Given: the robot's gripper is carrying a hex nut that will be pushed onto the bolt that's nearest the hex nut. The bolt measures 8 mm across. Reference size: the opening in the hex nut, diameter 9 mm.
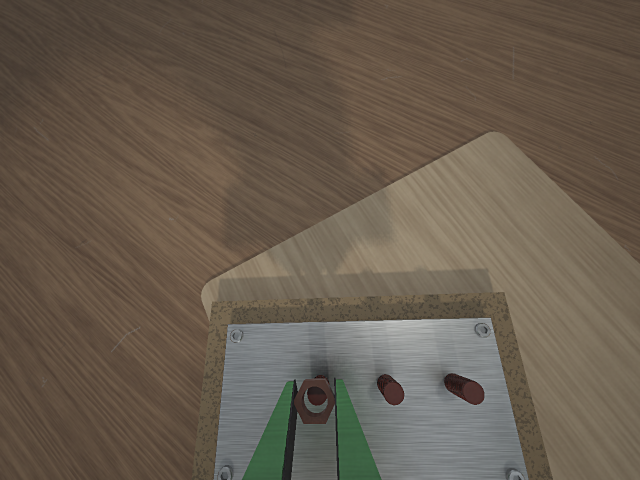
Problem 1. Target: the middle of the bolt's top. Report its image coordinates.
(317,394)

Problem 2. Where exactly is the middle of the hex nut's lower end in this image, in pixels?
(316,398)

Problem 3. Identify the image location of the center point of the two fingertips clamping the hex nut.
(315,387)

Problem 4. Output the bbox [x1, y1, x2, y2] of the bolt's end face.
[307, 382, 327, 405]

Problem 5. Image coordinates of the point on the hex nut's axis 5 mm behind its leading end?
(314,400)

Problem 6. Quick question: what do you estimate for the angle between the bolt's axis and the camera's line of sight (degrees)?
13°

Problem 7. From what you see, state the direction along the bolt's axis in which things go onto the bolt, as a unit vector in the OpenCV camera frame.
[0.08, 0.33, 0.94]

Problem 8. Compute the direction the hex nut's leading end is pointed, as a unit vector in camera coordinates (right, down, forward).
[0.08, 0.41, 0.91]

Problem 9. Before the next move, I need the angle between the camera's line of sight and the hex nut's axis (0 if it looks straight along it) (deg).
9°

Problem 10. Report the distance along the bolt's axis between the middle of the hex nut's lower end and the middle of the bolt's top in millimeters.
Can't tell exactly when looking along the axis: probably 0 to 12 mm. A look from the side would settle it.

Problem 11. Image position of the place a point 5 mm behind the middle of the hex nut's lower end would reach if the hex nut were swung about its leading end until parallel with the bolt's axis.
(314,402)

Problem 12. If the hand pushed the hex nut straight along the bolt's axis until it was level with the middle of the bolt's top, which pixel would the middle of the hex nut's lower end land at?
(317,396)

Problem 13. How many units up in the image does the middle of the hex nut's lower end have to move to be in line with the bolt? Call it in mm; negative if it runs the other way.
0.6

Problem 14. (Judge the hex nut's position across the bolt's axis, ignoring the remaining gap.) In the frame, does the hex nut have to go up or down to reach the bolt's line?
It has to go up in the frame.

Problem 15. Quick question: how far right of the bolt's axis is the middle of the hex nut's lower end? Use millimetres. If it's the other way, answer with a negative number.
0.0

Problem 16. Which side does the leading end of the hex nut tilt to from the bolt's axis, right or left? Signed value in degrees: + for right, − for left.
0

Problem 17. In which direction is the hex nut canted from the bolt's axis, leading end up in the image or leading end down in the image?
down

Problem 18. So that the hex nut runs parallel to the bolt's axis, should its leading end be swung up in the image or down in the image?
up
